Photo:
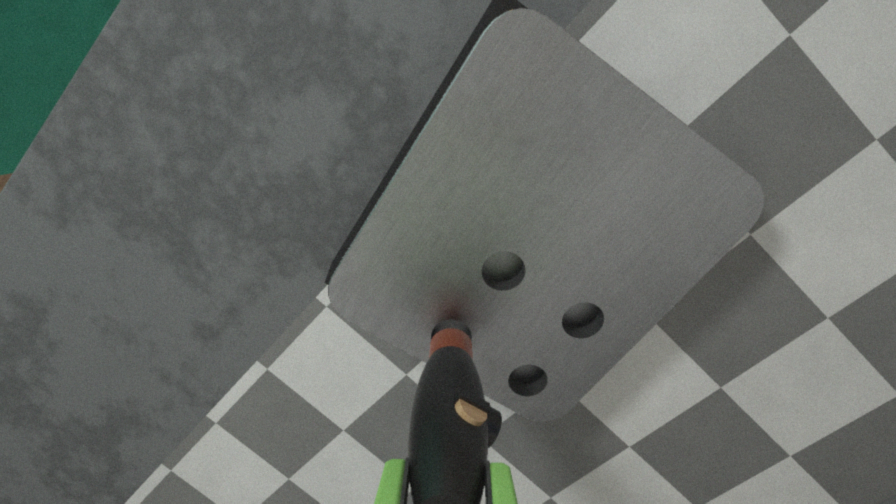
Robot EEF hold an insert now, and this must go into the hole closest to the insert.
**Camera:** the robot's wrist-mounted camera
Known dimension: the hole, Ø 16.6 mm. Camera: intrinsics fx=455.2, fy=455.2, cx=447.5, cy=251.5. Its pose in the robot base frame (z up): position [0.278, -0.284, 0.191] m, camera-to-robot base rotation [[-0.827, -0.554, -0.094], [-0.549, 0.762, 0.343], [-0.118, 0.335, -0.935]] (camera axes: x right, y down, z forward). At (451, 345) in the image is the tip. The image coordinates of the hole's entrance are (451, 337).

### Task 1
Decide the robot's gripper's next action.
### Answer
It's lined up and straight, so guide it straight in.

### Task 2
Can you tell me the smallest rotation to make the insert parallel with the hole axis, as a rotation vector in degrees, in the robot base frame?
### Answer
[0, 0, 0]

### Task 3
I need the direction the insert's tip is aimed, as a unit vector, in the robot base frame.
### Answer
[0.11, 0.00, -0.99]

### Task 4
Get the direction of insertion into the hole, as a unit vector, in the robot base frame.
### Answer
[0.11, 0.00, -0.99]

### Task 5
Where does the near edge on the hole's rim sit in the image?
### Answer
(451, 319)

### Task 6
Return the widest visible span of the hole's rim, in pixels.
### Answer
41

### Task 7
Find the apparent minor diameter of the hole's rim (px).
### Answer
34

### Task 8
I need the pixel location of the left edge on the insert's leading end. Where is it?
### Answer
(431, 344)

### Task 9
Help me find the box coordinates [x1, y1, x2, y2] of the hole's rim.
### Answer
[431, 319, 471, 354]

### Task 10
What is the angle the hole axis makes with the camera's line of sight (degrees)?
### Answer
34

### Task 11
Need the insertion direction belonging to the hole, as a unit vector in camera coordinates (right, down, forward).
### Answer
[0.02, -0.40, 0.92]

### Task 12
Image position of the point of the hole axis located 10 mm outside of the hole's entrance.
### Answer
(450, 351)

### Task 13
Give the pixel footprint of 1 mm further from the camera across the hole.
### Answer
2.1

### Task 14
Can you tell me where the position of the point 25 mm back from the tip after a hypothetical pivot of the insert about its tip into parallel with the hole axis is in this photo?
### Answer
(449, 387)

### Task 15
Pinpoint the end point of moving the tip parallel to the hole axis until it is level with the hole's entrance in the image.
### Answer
(451, 337)
